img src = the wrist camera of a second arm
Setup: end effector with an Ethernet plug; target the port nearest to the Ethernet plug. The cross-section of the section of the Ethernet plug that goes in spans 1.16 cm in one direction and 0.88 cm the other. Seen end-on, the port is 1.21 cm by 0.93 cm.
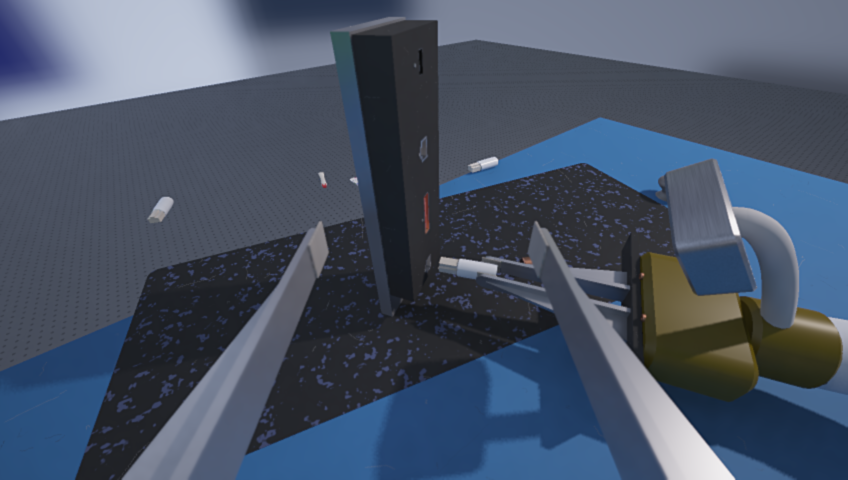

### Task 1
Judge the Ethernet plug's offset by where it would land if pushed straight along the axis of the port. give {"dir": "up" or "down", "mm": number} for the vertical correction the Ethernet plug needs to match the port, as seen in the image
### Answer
{"dir": "down", "mm": 2.0}
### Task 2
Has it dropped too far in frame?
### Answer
No
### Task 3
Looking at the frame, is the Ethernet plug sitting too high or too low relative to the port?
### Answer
Too high
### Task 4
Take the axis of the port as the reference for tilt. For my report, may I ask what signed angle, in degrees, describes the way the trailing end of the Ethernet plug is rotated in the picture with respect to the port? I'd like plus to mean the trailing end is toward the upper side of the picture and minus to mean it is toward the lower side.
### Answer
+4.4°
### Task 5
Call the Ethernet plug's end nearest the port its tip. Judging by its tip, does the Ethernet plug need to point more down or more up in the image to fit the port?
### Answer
up
